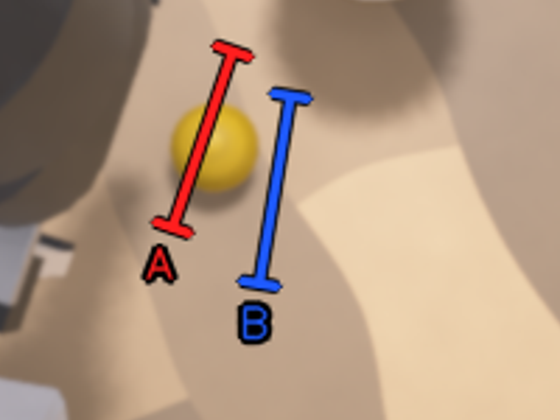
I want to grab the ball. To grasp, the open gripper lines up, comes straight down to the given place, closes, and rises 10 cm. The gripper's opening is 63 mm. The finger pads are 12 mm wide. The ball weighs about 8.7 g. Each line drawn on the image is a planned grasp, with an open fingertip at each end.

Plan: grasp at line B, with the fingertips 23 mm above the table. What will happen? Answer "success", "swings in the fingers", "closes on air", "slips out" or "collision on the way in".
closes on air
